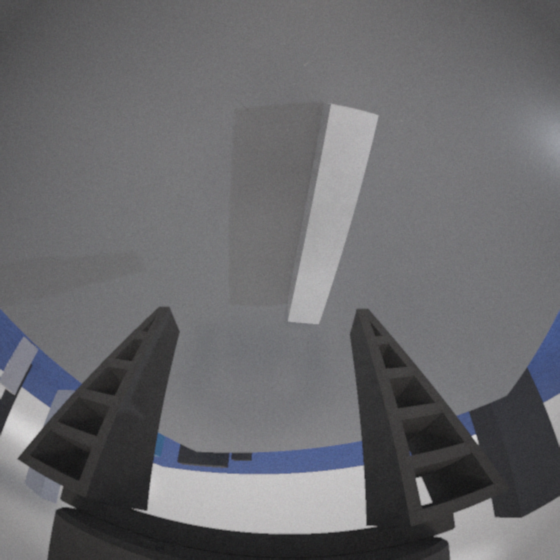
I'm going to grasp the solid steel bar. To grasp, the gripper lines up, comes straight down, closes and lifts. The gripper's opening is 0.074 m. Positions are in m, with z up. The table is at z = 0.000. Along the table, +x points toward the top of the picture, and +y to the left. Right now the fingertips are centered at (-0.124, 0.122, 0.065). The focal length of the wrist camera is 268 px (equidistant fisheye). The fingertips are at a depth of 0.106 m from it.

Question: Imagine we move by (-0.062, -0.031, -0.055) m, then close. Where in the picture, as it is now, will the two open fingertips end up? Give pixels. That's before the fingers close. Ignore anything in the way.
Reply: (262, 321) and (365, 320)

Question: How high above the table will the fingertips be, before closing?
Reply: 0.010 m

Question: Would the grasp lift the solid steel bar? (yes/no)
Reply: no

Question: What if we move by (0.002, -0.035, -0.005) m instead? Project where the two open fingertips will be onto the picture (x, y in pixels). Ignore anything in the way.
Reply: (256, 311) and (424, 309)

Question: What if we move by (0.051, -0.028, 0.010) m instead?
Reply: (213, 219) and (472, 228)

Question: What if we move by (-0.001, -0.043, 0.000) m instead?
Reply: (276, 324) and (441, 320)

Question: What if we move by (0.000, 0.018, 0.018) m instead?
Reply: (124, 350) and (312, 360)

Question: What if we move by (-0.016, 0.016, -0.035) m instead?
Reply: (175, 291) and (307, 292)

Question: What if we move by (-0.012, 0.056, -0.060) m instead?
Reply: (132, 259) and (238, 257)

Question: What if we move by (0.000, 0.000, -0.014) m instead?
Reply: (183, 296) and (347, 298)

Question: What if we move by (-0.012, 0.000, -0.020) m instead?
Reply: (192, 305) and (341, 307)
